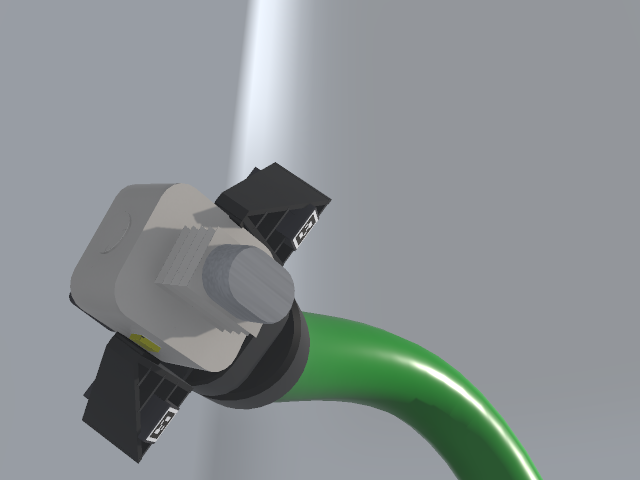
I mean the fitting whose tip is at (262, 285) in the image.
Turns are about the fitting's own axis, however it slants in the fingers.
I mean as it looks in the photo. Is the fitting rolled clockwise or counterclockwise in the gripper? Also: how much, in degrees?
counterclockwise, 1 deg
